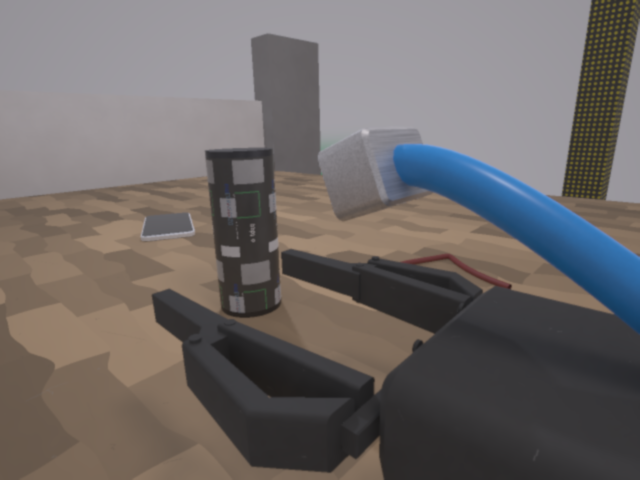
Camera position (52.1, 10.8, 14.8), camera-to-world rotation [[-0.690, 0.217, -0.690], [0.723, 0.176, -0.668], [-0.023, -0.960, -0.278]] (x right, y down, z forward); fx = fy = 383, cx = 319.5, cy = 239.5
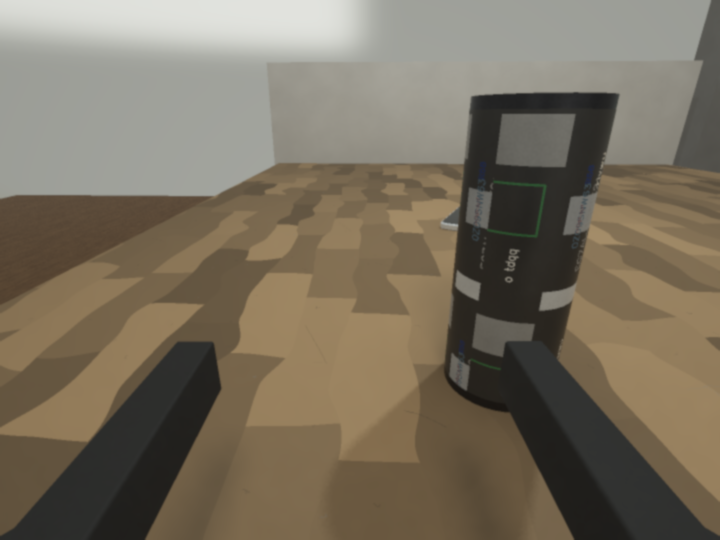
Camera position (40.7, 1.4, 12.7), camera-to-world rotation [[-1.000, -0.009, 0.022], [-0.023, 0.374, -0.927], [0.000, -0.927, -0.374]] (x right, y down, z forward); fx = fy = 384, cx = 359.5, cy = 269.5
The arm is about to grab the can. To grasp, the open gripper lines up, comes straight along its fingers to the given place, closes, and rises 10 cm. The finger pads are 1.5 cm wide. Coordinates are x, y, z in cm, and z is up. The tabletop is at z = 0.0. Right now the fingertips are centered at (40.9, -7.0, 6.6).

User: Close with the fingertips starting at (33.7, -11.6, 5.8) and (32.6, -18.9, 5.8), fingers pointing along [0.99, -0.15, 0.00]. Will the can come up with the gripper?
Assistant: Yes
